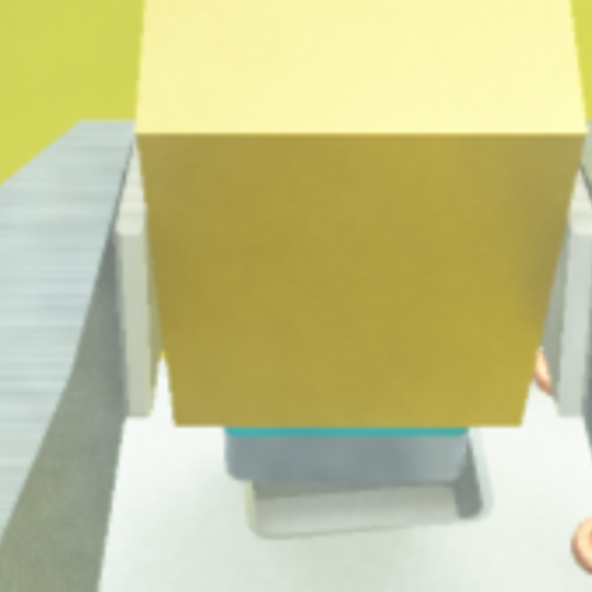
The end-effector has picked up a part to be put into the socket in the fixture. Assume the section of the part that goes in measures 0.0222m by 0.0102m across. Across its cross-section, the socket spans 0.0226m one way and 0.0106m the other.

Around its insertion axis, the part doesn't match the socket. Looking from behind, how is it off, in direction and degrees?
Clockwise by 6.4°
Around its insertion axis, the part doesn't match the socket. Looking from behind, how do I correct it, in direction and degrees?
Counter-clockwise by 6.4°
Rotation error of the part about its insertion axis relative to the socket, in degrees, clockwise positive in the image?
+6.4
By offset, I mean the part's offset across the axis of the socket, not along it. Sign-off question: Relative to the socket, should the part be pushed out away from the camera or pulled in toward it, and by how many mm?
Out away from the camera, 1 mm
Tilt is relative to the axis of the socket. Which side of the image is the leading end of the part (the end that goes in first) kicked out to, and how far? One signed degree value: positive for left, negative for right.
-2.1°
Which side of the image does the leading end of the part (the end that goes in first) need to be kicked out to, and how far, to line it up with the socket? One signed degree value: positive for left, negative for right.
2.1°
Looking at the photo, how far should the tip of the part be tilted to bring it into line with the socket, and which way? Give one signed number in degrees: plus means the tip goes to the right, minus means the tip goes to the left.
-2.1°
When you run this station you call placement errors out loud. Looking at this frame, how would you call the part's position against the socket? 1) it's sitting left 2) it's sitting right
1
